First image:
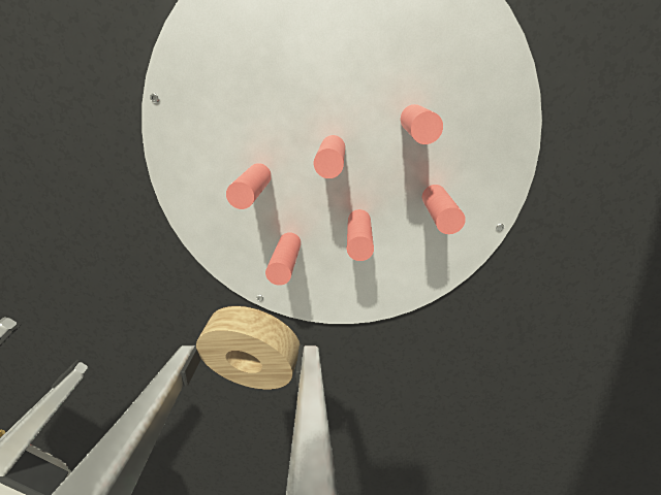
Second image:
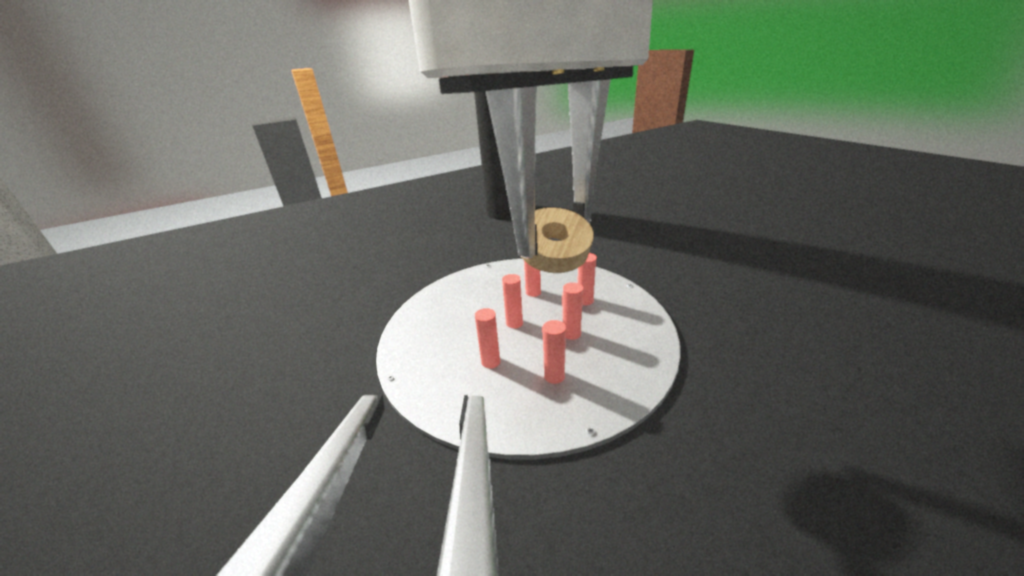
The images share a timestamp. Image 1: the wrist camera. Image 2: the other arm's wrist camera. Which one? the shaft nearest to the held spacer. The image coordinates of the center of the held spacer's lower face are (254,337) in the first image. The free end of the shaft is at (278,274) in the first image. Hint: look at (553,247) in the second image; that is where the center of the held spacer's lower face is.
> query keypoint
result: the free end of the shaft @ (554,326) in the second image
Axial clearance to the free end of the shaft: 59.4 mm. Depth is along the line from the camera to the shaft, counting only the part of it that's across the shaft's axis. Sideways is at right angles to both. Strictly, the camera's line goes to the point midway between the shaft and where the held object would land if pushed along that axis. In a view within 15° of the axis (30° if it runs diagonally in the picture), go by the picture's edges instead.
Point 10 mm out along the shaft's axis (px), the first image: (275,282)
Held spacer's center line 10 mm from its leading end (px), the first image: (246,356)
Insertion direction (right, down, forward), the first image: [0.06, -0.43, 0.90]
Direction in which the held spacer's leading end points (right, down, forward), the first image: [0.22, -0.64, 0.74]
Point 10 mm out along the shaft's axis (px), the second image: (554,314)
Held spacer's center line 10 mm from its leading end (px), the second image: (555,234)
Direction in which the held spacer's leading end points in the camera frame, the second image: [-0.03, 0.65, 0.76]
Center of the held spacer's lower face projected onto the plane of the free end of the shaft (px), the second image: (553,326)
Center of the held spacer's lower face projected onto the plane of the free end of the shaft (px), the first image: (279,273)
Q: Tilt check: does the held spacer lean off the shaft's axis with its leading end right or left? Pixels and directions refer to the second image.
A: Left
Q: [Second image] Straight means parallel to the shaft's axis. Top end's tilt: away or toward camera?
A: toward
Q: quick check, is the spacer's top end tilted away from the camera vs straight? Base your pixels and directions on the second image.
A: no
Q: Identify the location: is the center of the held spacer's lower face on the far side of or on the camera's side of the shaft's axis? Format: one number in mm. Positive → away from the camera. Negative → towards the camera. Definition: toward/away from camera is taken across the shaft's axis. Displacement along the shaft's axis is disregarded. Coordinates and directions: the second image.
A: 1
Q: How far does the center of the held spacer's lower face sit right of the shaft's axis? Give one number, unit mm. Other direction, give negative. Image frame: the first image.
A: 0
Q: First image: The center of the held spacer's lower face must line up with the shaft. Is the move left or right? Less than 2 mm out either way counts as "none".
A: none
